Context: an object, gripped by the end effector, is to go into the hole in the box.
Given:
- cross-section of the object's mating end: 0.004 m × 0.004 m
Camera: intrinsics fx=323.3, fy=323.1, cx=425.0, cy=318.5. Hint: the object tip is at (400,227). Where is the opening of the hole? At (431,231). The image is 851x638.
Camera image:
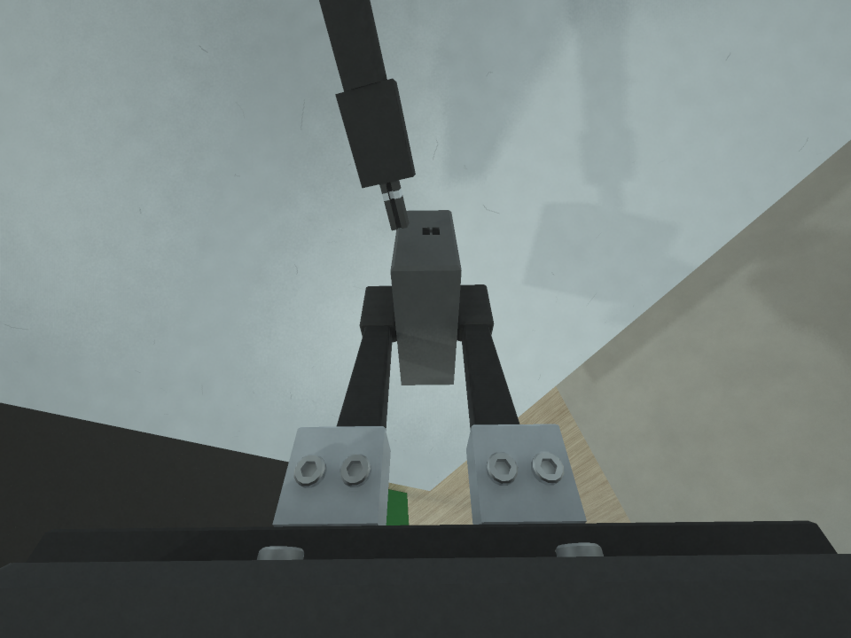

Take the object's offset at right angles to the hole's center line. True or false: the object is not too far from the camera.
True

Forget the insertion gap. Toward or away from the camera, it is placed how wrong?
Too much toward the camera
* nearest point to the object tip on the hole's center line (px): (430,219)
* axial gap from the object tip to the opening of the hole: 3.3 mm
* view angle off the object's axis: 78°

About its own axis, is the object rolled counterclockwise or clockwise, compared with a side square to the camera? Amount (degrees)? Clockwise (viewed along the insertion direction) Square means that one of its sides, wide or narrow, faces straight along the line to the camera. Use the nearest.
Can't tell exactly from this view: somewhere between 34° clockwise and 5° clockwise. I'd look again from closer, or from another side.

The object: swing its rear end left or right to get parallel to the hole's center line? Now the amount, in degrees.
right, 11°
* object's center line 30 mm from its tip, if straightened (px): (390,75)

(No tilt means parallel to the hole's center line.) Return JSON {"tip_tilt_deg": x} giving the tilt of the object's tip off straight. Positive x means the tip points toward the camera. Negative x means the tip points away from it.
{"tip_tilt_deg": 11}

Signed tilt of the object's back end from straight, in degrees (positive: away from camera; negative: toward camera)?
+11°

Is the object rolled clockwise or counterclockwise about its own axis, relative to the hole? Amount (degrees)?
Hard to tell from this view: probably between 19° clockwise and 10° counterclockwise. A closer look or another angle would help.
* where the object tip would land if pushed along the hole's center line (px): (401,239)
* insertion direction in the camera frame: [0.01, 0.77, 0.64]
